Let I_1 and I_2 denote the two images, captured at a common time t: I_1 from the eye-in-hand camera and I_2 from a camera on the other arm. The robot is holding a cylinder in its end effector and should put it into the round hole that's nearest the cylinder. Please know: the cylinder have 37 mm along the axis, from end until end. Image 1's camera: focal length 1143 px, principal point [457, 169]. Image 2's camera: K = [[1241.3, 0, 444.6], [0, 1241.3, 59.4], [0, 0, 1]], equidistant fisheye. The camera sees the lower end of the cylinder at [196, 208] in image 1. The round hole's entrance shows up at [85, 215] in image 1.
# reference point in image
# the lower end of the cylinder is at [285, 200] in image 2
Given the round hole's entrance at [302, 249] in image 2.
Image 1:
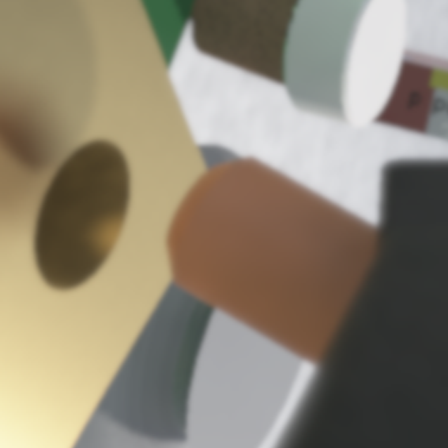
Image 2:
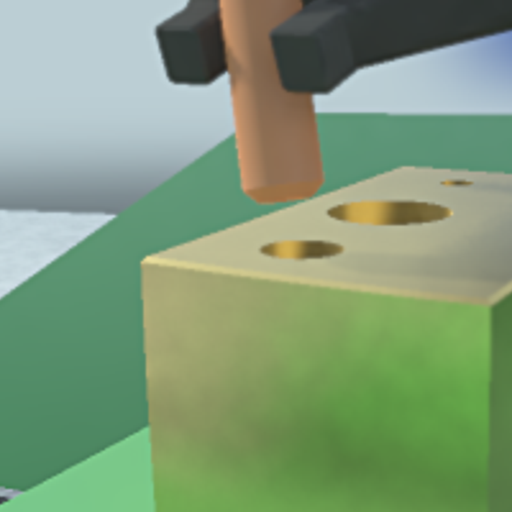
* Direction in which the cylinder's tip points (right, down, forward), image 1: [-0.87, -0.48, 0.15]
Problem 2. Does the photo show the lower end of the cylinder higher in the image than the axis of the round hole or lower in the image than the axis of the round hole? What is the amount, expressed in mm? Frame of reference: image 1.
3 mm higher
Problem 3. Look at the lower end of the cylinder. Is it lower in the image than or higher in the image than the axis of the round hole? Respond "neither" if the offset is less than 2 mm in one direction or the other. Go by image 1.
Higher
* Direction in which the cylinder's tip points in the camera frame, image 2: [0.14, 0.98, -0.14]
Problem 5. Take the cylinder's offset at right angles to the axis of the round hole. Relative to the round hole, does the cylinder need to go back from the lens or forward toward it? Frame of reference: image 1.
Forward toward the lens, 2 mm.
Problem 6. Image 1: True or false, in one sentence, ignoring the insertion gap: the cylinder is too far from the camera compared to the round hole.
True, it is too far from the camera.
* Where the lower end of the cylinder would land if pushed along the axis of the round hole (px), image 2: [286, 254]
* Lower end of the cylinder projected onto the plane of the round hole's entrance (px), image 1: [110, 183]
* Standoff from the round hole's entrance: 7 mm
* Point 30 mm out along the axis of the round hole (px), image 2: [300, 22]
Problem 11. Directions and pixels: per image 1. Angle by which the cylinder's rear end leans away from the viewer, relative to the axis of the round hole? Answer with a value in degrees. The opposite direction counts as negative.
7
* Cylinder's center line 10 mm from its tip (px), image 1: [313, 276]
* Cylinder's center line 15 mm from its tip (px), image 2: [270, 86]
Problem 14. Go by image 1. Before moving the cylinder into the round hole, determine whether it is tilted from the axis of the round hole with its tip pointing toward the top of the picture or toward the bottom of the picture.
Up
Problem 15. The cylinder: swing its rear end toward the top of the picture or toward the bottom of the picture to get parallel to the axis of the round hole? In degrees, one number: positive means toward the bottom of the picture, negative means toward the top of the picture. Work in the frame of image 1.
-13
